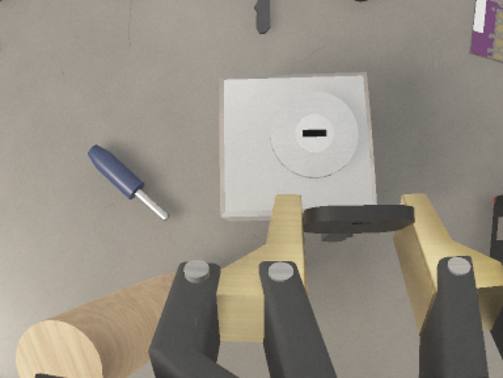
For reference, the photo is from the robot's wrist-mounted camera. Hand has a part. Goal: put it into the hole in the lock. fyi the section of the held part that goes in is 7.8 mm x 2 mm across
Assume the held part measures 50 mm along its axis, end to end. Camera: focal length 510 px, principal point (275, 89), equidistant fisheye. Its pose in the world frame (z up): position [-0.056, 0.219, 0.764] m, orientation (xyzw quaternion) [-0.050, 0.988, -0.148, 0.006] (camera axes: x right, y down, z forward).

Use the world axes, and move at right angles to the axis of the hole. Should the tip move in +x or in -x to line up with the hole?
+x
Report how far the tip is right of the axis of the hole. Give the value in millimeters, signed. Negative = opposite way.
2.6
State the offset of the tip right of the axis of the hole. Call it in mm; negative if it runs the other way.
2.6
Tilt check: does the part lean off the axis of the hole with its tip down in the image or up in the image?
down
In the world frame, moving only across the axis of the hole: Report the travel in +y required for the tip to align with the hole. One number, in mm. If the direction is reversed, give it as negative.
-37.0
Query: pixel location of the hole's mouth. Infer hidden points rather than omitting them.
(314, 133)
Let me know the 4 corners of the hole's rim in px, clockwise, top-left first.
(302, 129), (326, 128), (326, 136), (302, 137)
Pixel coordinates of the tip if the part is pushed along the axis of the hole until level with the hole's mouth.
(323, 239)
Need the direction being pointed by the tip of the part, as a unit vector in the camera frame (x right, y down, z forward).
[-0.02, 0.38, 0.92]
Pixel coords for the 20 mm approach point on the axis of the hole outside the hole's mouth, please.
(319, 119)
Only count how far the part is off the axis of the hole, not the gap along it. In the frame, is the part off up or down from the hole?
down
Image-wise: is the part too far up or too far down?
Too far down
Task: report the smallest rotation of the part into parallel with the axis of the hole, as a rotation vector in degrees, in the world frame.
[-5, 0, 0]
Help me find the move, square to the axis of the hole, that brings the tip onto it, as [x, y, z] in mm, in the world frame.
[6.3, -37.0, 0.0]
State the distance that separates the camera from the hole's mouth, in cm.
18.2 cm
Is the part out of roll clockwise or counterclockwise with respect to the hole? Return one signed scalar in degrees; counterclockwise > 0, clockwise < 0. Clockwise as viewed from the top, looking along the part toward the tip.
-3
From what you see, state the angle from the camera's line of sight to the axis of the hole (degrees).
13
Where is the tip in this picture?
(333, 238)
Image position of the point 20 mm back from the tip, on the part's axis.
(343, 230)
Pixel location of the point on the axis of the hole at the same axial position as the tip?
(322, 113)
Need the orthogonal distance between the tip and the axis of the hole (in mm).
37.6
